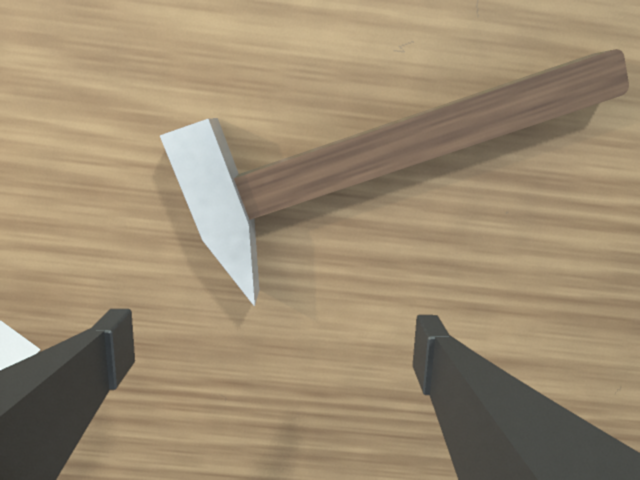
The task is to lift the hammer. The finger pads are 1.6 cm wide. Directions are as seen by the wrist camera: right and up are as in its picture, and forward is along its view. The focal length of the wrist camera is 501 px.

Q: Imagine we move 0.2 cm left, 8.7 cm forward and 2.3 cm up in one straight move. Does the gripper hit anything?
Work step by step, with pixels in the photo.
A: Path of the gripper's tip: [274, 338] to [287, 258]
Height above the table: 9.6 cm to 0.6 cm
Nothing is in the way.
Answer: No.

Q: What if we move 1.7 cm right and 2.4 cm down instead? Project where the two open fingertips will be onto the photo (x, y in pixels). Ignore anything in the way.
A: [187, 408] and [467, 413]

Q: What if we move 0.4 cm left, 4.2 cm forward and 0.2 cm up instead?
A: [163, 311] and [386, 315]

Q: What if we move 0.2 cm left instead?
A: [129, 335] and [409, 341]
